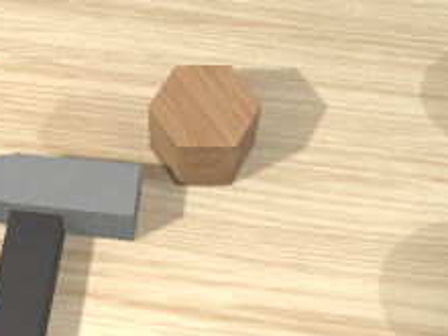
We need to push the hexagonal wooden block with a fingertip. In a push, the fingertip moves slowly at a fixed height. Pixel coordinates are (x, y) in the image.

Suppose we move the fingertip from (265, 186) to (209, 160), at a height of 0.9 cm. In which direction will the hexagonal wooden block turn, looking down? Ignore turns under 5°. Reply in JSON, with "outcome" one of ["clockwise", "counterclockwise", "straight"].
{"outcome": "clockwise"}

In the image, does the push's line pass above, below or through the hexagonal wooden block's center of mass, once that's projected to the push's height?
Below it

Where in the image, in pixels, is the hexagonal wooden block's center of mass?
(203, 126)
